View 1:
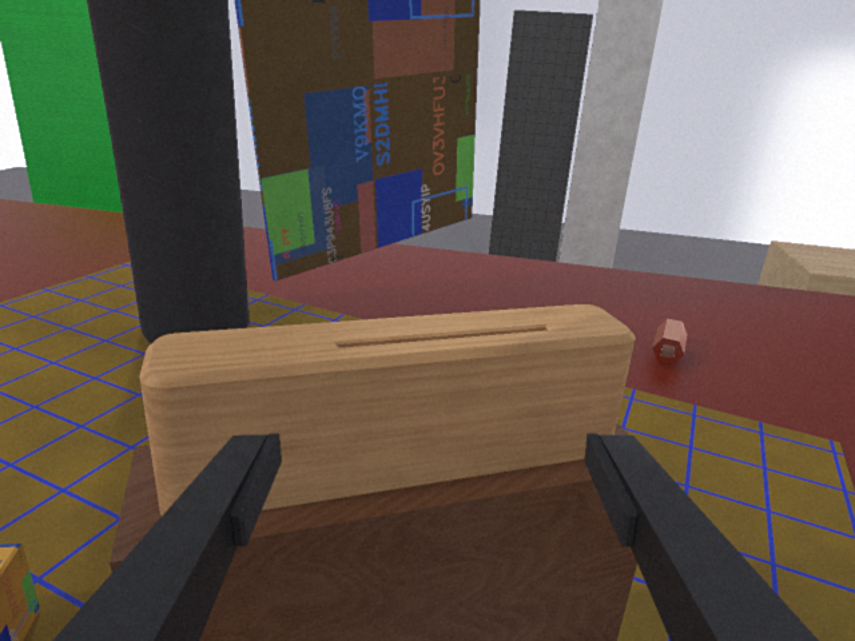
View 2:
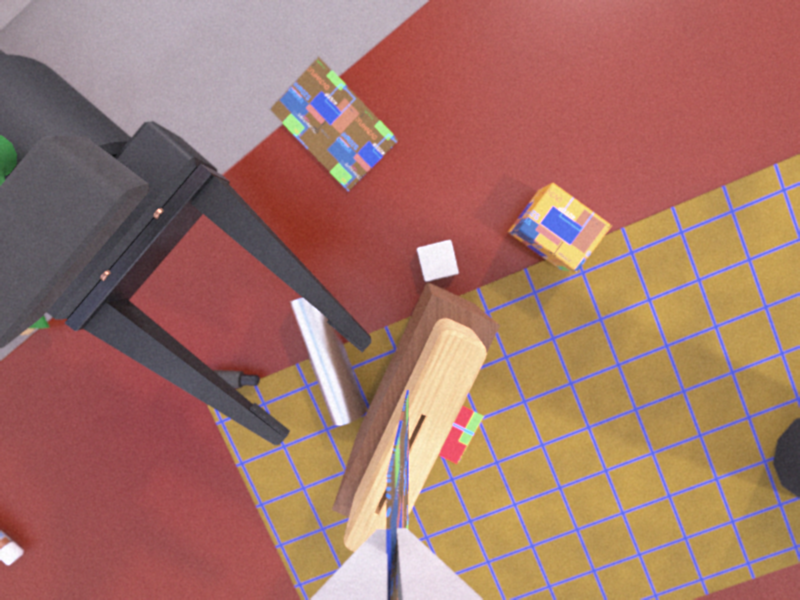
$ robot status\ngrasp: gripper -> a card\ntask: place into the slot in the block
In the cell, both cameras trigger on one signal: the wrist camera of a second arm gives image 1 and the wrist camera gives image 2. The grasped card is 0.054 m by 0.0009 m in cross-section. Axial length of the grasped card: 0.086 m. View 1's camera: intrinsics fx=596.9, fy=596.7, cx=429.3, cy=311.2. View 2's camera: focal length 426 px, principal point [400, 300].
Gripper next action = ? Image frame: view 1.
Swing the card's back end 3.3 degrees right and 5.3 degrees to the far side, pivoting on its tip. Twist it 24.6 degrees clockwise, as seen from its back end. Shift the card 1.6 cm right and 0.9 cm to the far side. Then push it straight in.
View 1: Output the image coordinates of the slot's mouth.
[448, 335]
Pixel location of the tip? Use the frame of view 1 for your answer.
[384, 245]
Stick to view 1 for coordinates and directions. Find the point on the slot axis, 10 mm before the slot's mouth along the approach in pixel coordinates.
[451, 298]
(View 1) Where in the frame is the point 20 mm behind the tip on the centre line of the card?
[380, 154]
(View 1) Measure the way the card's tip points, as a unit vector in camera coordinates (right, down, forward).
[0.00, 0.88, 0.48]
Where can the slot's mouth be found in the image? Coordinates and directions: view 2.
[399, 465]
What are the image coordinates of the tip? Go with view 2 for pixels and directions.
[407, 454]
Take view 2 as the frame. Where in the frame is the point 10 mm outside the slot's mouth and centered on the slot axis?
[398, 476]
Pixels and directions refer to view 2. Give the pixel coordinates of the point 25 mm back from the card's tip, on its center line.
[404, 480]
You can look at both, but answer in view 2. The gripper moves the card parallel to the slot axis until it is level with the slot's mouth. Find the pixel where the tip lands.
[408, 429]
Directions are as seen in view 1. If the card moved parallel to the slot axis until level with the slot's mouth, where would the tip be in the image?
[381, 347]
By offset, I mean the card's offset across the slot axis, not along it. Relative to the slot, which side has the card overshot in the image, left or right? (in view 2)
Right
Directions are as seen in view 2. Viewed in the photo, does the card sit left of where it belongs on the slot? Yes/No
No
